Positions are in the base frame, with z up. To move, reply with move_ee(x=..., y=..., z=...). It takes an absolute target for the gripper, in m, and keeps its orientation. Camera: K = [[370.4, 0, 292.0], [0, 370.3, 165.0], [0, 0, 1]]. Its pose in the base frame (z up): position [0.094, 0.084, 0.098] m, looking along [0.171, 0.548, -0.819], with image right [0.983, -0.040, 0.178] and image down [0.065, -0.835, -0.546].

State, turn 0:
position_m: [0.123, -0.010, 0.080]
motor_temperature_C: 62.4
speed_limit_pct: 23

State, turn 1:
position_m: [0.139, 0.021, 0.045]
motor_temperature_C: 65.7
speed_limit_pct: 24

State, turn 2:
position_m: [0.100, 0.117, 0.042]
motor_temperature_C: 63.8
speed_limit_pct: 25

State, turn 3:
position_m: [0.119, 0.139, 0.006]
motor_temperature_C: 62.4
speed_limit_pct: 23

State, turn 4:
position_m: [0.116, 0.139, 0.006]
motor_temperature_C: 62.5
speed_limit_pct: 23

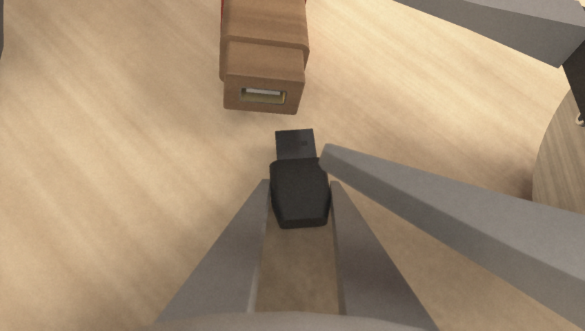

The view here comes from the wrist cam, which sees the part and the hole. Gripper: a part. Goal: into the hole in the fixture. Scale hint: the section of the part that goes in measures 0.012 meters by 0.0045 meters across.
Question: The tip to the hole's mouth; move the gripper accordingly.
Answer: move_ee(x=0.105, y=0.141, z=0.019)
